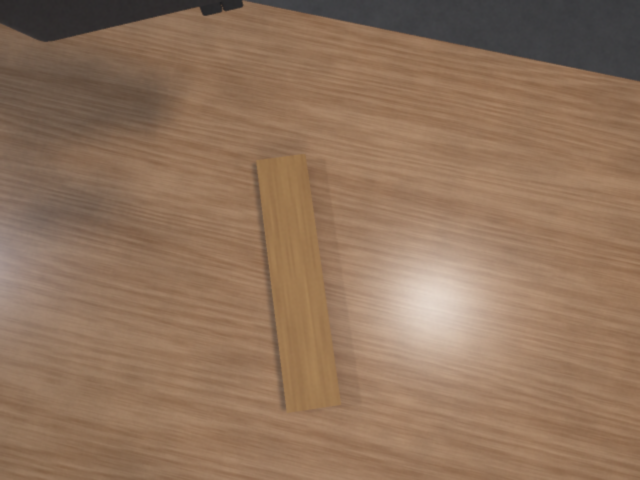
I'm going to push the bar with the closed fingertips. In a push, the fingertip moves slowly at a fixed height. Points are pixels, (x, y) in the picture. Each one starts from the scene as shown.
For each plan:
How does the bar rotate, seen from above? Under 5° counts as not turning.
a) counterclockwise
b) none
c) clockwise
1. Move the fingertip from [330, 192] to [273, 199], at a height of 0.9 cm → a
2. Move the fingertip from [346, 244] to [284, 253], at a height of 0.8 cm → a
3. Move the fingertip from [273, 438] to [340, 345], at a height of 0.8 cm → a
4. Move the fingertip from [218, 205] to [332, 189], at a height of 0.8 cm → c
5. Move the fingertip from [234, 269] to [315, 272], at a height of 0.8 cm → c
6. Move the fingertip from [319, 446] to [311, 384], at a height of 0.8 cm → b
